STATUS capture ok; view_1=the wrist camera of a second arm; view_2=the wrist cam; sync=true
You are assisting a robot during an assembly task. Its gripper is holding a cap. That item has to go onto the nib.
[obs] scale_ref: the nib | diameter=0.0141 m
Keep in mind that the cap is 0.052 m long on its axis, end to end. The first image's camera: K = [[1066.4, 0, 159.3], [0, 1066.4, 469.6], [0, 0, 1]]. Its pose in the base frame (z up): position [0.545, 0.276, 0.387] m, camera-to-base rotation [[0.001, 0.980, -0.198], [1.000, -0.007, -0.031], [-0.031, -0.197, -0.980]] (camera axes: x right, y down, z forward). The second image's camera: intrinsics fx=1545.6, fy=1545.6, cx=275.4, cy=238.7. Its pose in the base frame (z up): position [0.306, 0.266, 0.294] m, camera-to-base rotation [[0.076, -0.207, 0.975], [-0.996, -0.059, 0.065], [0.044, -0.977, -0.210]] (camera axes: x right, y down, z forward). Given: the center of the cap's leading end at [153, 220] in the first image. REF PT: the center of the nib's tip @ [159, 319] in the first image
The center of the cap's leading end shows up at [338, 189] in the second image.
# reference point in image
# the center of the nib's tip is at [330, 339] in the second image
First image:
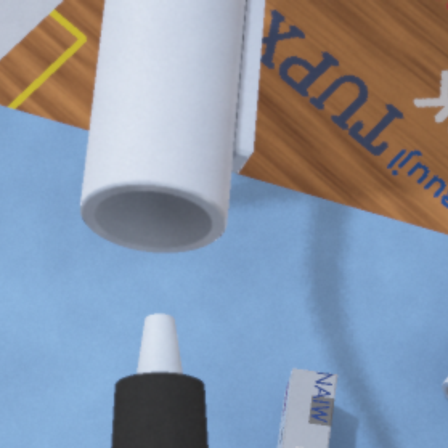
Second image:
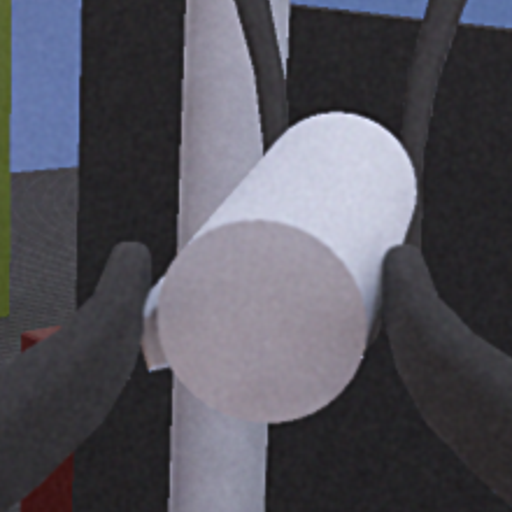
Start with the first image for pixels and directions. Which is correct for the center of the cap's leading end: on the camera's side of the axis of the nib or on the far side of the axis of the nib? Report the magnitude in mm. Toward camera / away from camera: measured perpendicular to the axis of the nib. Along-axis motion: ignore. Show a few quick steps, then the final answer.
The first image: leading end at [153, 220], nib at [159, 319]
The second image: leading end at [338, 189], nib at [330, 339]
Let g be the gap along the axis, d the offset away from the first image's camera, and s the offset to the right in the first image
s ≈ -0.9 mm
In the first image it looks 12.3 mm out along the axis: 0.93 g - 0.37 d = 12.3
In the second image it looks -17.8 mm out along the axis: 0.31 g + 0.94 d + 0.11 s = -17.8
Solving: g = 5.1 mm, d = -20.5 mm
So: Camera's side, 20.5 mm
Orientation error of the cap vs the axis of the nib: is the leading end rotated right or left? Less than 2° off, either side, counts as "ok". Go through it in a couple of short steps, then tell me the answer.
Leading end at [153, 220]
30 mm back along its center line: [174, 15]
If it were straight, that would be at [153, 12]
The difference has a component of 20.6 px right
At about 7.55 px/mm, that's 20.6 / 7.55 = 2.7 mm
Its tail end leans asin(2.7 / 30) = 5° that way, so its leading end points left
So: Left
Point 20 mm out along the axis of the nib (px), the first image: [159, 192]
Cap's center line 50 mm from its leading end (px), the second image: [265, 314]
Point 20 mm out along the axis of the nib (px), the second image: [322, 393]
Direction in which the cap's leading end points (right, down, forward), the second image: [0.17, -0.25, 0.95]
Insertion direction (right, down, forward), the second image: [0.08, -0.24, 0.97]
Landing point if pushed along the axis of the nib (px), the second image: [340, 180]
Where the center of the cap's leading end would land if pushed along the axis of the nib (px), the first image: [153, 258]
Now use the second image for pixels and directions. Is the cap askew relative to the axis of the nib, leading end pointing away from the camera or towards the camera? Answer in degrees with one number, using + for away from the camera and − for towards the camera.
-1
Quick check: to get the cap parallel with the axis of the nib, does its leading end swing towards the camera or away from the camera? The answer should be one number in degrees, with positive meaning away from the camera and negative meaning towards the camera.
+1
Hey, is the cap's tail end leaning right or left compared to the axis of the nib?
Left
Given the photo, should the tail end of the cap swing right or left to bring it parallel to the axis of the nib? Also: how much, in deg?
Right, 5°
